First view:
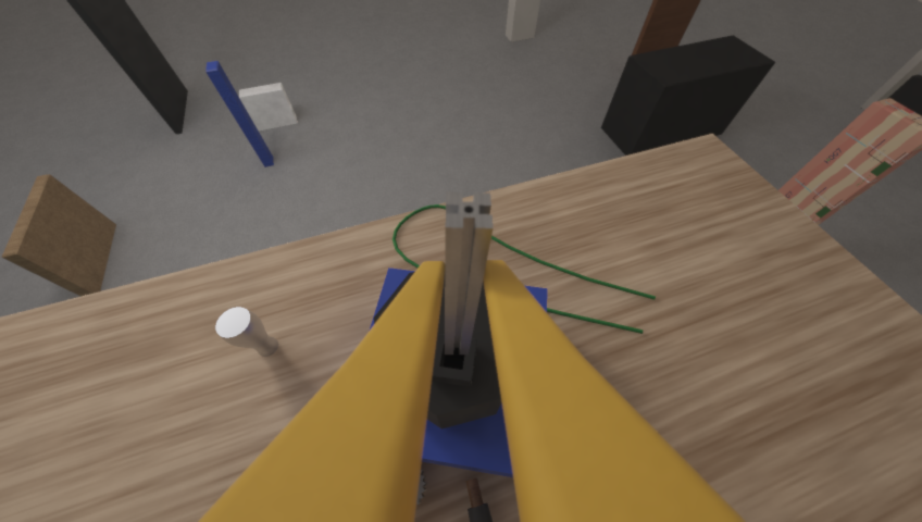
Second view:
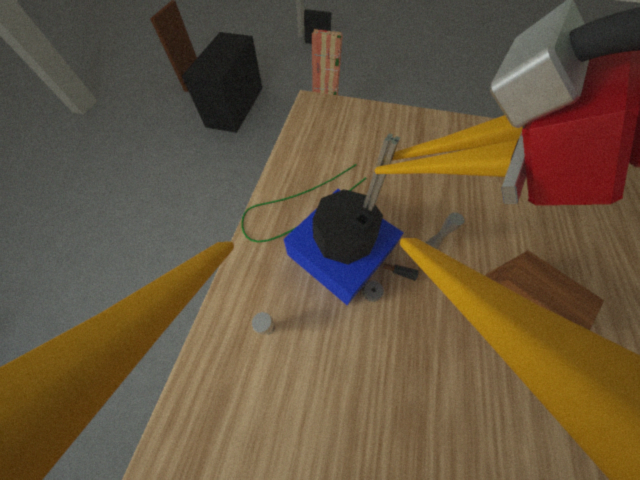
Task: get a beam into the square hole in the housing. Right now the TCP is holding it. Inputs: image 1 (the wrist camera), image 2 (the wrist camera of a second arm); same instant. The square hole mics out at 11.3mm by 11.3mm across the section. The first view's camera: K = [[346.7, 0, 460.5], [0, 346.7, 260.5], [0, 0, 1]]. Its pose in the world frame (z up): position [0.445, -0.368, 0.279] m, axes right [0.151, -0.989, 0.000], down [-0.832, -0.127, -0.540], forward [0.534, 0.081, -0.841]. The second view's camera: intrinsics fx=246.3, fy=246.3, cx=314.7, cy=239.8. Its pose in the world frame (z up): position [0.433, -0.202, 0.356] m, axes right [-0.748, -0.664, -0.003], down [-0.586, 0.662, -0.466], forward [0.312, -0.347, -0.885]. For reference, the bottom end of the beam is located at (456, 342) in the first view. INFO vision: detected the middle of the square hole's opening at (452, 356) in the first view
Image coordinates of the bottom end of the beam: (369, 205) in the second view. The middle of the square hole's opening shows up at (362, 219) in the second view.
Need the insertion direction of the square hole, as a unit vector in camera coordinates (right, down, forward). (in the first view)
[0.00, 0.54, 0.84]
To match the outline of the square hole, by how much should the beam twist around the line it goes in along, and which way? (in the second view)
Clockwise, 9°.
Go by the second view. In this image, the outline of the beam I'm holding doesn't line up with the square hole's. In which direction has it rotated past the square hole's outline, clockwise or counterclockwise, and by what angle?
Counterclockwise, 9°.
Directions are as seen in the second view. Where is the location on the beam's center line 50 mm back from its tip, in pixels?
(380, 171)
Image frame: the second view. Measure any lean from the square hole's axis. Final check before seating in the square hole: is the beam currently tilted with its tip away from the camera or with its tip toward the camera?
It is tilted with its tip 2° toward the camera.
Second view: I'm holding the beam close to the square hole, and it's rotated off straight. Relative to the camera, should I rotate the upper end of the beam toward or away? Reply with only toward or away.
toward
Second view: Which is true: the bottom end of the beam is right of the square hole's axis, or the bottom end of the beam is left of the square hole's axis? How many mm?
right, 2 mm
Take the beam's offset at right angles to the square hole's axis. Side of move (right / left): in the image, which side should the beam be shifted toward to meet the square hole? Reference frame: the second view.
Left
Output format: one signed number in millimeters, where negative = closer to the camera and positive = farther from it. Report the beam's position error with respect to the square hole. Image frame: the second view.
1
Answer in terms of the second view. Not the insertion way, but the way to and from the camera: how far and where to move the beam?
1 mm closer to the camera
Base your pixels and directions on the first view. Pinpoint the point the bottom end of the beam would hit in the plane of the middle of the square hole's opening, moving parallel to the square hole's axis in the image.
(456, 360)
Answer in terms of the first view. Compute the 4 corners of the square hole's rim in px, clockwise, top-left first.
(443, 343), (466, 347), (462, 370), (439, 366)
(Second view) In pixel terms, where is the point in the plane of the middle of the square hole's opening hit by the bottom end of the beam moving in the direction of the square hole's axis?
(364, 218)
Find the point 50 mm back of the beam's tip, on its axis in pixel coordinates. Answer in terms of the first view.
(461, 286)
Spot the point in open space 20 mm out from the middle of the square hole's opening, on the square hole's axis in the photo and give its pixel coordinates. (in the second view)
(365, 209)
